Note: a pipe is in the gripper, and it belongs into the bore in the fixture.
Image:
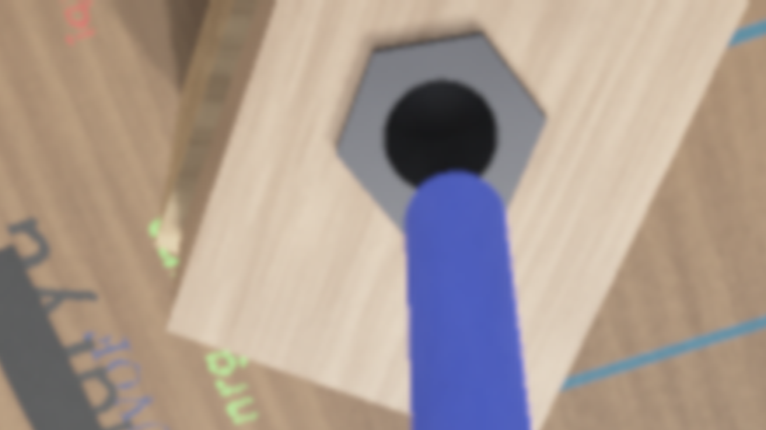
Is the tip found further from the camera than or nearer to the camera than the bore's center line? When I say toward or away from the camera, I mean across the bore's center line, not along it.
nearer
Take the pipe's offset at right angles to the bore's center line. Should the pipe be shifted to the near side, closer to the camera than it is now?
No
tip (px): (455, 223)
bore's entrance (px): (440, 137)
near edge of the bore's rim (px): (436, 79)
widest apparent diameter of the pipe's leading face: 103 px
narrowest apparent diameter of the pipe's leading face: 98 px
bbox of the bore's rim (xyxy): [382, 79, 498, 194]
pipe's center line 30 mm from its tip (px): (467, 379)
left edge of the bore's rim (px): (382, 143)
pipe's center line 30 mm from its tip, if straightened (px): (467, 380)
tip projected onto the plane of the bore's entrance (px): (448, 131)
